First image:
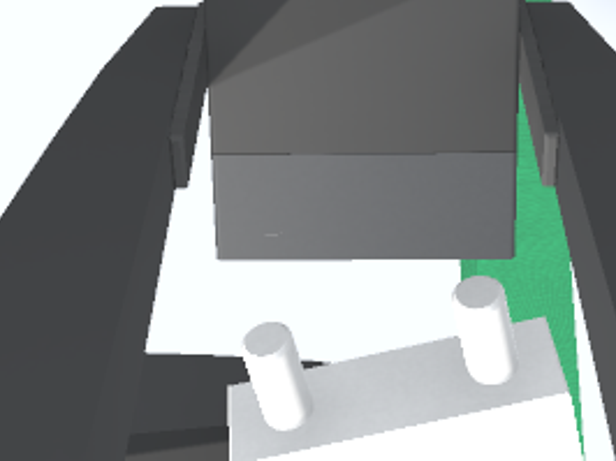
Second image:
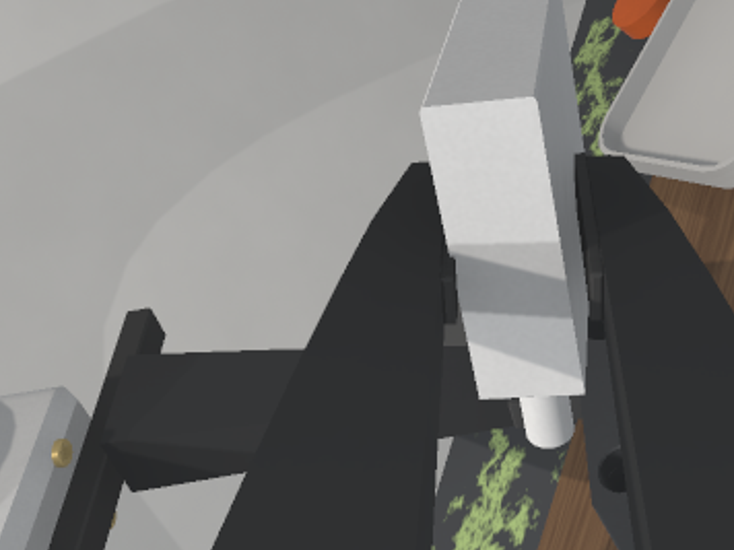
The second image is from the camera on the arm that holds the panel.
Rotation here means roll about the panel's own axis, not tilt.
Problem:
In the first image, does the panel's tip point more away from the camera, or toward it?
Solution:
toward
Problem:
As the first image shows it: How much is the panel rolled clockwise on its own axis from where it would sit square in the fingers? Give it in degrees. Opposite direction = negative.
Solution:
-6
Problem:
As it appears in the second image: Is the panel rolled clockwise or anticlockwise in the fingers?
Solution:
clockwise
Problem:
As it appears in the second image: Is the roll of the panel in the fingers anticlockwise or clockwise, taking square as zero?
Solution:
clockwise
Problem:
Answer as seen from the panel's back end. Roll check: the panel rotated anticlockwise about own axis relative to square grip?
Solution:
no
